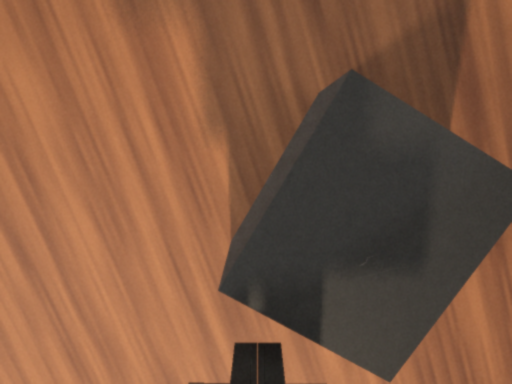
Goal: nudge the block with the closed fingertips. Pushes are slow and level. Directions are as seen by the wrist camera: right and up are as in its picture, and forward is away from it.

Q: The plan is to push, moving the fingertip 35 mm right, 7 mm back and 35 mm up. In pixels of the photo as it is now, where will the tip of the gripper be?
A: (363, 277)

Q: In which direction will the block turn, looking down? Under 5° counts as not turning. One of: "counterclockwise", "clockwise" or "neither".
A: counterclockwise

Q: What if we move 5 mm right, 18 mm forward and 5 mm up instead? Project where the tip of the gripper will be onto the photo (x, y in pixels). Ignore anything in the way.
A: (268, 335)

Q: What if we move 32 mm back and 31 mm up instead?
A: (259, 322)
